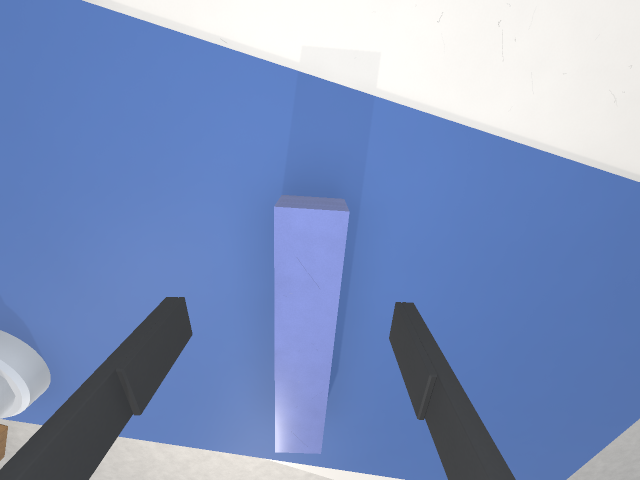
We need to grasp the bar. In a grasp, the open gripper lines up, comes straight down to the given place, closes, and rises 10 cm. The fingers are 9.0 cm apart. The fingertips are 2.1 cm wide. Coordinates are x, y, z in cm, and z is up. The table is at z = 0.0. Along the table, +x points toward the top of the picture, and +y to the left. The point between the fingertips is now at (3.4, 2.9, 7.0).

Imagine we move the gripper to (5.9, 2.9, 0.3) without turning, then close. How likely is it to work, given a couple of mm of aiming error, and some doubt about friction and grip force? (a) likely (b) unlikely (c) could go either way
a
